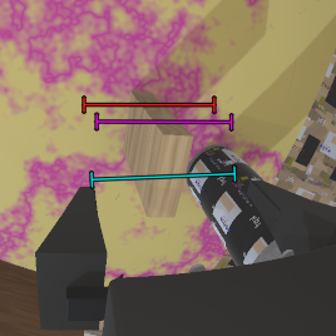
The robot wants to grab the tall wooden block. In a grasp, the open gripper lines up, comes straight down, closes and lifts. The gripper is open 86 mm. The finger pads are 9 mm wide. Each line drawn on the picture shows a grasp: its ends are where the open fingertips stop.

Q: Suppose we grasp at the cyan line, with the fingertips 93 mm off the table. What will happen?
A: It's held firmly, and lifts cleanly.
